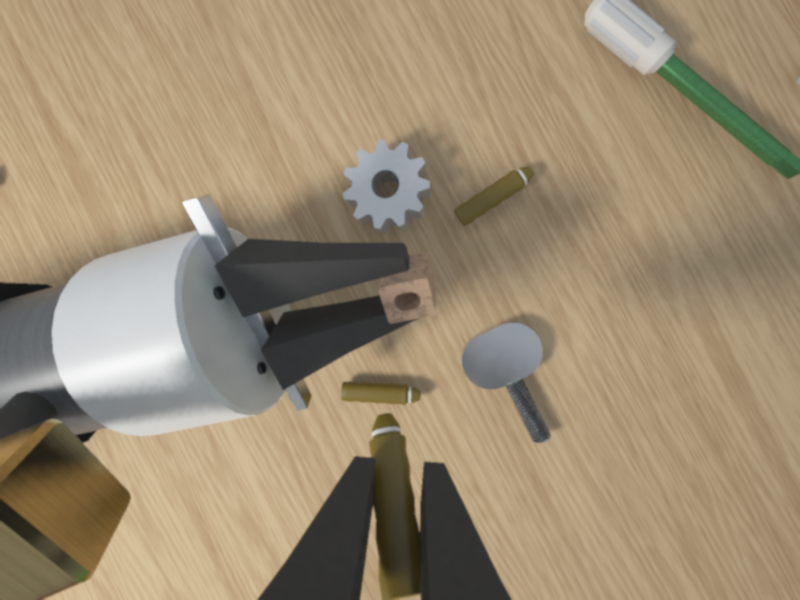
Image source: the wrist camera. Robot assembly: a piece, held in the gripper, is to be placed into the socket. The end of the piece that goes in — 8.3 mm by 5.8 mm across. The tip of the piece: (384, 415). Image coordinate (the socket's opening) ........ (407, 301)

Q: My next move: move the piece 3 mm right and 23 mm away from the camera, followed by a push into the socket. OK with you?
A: No. That move goes the wrong way. Tilt the piece's back end 13 degrees left and 18 degrees towards the camera, pivoting on its tip. Roll it 5 degrees counterclockwise, as seen from its back end. Shift the piece 3 mm right and 23 mm towards the camera. Then slide it straight in.
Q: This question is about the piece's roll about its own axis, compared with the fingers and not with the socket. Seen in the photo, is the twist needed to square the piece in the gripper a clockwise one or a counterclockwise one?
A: It's a clockwise twist.
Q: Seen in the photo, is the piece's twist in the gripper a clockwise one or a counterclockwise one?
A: It's a counterclockwise twist.
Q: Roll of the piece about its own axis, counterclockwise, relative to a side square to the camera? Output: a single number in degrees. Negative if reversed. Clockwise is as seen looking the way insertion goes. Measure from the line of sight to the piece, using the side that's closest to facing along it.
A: 9
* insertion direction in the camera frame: [0.07, -0.48, 0.87]
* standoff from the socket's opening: 28 mm
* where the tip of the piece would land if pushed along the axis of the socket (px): (392, 356)
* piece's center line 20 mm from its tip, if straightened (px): (375, 478)
